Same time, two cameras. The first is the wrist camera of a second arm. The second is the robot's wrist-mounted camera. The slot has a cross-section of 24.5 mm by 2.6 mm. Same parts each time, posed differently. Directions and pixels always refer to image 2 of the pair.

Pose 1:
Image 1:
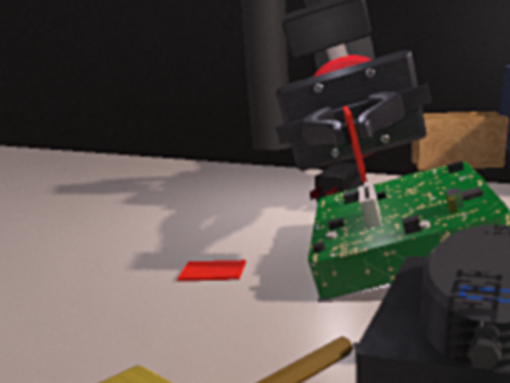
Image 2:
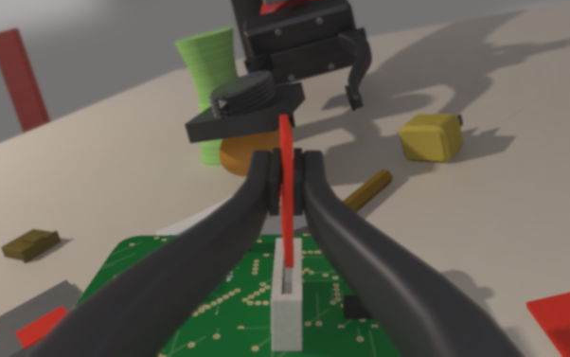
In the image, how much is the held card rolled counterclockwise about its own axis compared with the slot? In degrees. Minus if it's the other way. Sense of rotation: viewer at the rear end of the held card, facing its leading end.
4

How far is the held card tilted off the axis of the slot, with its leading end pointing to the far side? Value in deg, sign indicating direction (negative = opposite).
-3
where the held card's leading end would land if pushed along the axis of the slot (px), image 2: (287, 271)

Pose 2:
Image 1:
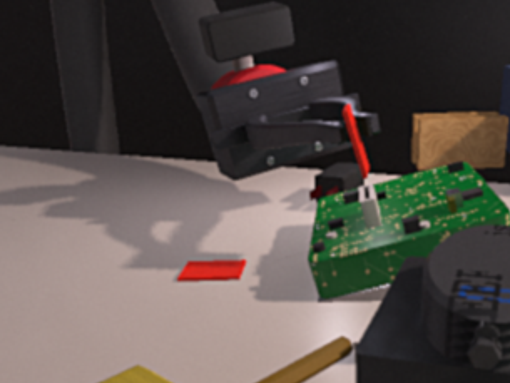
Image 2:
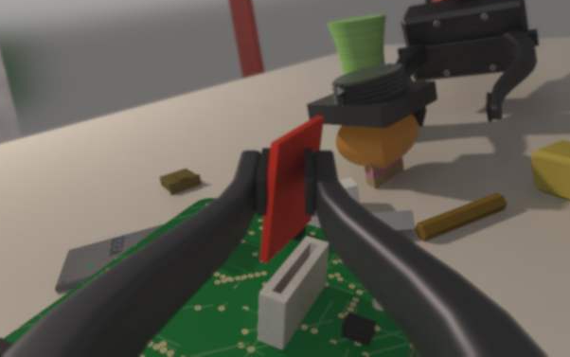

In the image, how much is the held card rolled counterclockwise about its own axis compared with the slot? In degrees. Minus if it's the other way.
-4

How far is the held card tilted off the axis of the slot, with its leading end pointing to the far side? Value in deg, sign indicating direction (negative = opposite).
1
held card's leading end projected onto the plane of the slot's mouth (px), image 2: (285, 268)

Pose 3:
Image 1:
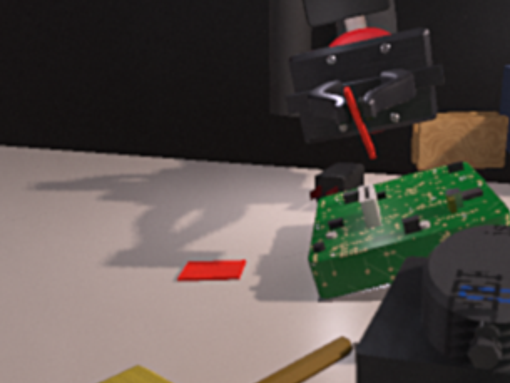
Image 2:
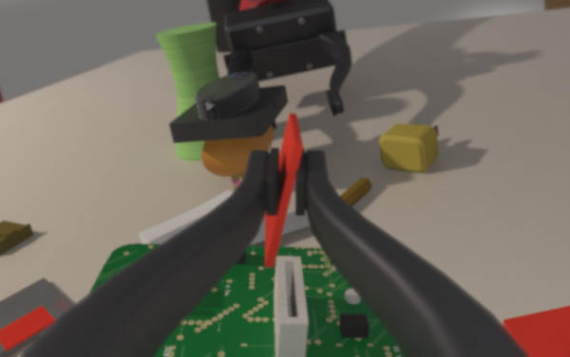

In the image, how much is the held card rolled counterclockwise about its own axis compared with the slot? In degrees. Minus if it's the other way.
0

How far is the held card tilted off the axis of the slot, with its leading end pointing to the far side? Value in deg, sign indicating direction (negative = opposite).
0
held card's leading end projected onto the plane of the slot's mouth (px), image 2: (265, 296)

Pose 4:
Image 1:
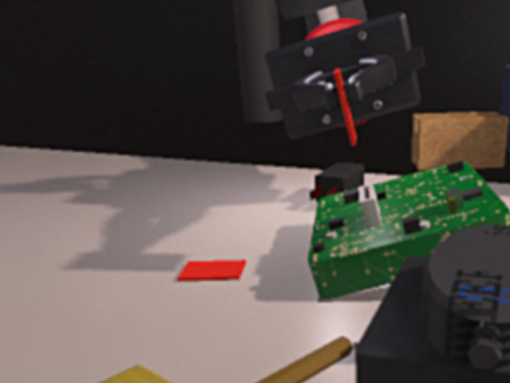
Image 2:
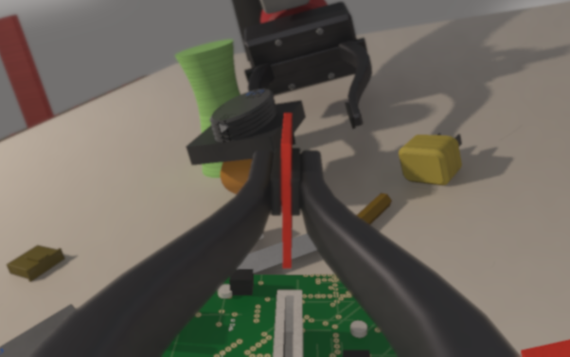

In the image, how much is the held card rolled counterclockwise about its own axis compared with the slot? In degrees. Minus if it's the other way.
0

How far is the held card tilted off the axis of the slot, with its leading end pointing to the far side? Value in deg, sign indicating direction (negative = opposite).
0
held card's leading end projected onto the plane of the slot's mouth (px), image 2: (288, 324)

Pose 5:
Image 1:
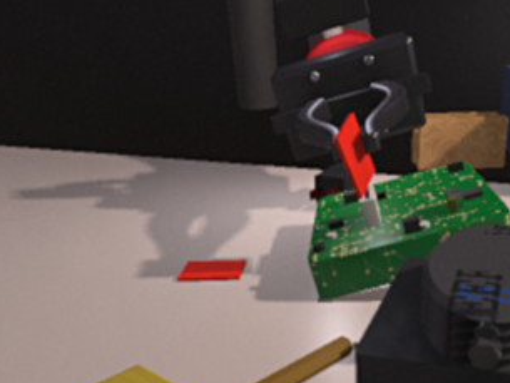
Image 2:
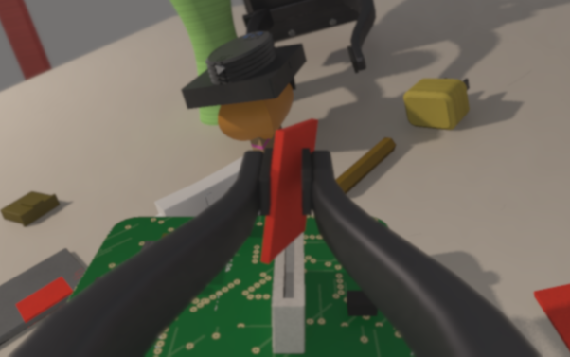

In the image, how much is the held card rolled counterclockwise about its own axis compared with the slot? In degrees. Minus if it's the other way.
-23

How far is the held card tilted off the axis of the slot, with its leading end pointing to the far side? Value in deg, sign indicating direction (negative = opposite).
-13
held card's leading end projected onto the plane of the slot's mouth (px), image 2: (284, 258)
